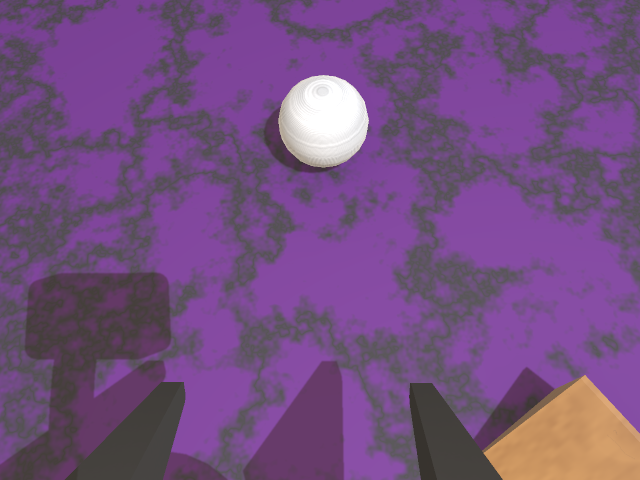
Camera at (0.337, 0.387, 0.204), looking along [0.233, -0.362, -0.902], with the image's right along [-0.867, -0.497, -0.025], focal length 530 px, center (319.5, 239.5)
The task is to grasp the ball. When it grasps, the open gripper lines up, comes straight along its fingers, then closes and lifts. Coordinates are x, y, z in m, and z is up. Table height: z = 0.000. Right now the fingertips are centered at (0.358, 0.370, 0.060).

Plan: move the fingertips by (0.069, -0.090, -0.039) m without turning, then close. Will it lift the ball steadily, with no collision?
No

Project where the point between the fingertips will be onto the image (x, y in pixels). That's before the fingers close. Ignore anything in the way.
(272, 134)
